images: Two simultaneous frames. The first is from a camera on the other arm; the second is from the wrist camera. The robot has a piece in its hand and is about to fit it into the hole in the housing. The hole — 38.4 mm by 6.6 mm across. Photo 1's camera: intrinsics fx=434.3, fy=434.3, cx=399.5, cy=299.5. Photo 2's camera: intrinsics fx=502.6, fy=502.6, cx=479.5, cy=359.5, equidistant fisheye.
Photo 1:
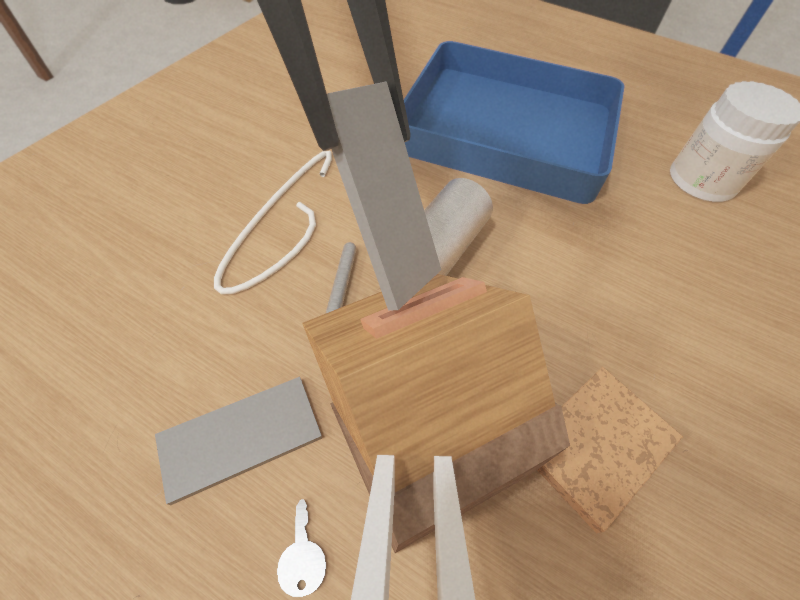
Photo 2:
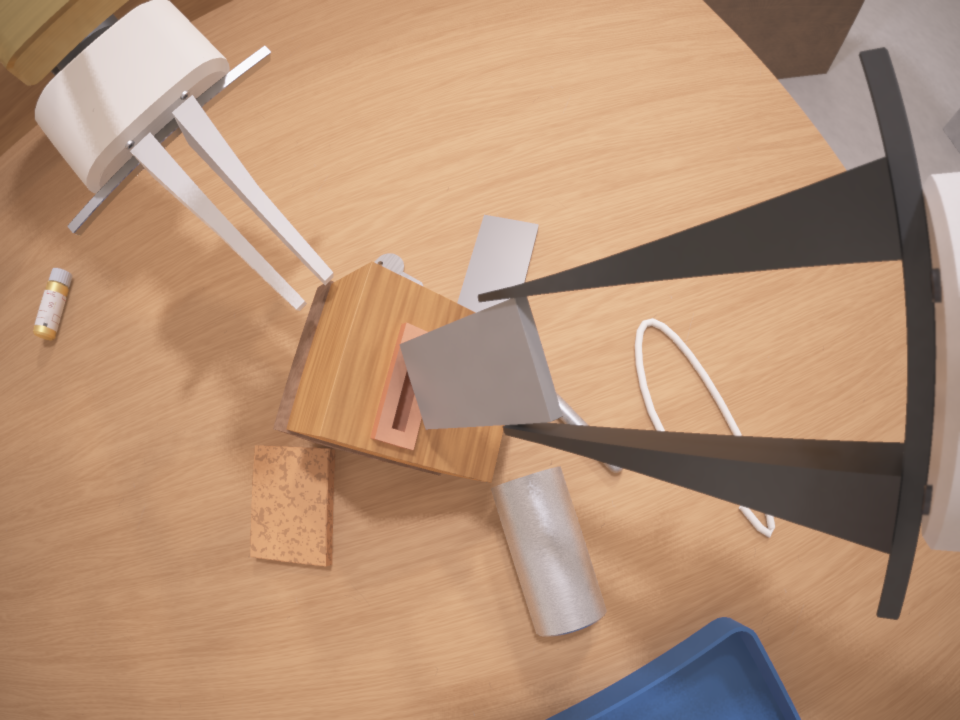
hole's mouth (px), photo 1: (421, 300)
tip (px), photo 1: (416, 289)
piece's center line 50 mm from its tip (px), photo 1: (378, 169)
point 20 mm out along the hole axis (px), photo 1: (407, 255)
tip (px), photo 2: (417, 385)
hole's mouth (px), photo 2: (409, 386)
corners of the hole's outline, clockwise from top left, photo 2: (414, 341), (427, 346), (404, 432), (391, 428)
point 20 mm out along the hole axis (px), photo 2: (435, 385)
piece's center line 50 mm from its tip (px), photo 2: (483, 370)
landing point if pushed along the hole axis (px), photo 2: (410, 385)
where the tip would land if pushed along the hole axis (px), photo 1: (420, 300)
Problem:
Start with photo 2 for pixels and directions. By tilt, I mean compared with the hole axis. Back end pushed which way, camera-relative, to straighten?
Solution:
Away from the camera.
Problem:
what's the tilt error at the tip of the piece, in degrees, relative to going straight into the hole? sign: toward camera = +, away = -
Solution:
-4°
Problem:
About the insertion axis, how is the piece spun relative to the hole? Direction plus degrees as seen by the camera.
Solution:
CCW 34°
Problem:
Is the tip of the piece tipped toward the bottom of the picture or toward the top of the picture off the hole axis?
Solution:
down
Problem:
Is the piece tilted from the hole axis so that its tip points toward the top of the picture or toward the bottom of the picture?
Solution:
down
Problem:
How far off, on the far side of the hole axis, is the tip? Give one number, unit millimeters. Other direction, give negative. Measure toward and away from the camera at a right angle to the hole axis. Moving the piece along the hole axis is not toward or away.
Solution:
0.6
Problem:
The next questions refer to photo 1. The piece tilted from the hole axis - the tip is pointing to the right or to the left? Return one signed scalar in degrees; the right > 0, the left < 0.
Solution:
1
